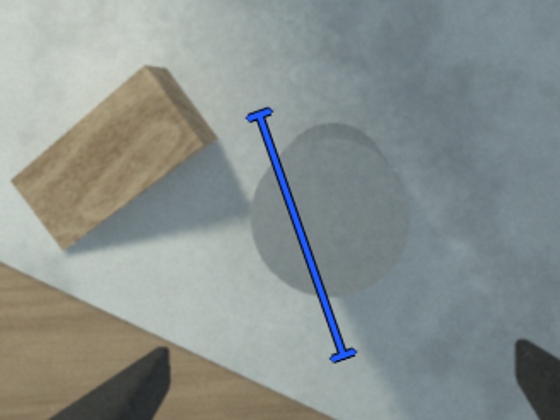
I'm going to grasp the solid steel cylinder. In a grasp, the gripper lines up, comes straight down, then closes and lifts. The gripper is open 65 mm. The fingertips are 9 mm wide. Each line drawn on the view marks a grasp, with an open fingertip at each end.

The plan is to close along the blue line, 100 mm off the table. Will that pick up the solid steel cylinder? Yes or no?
No
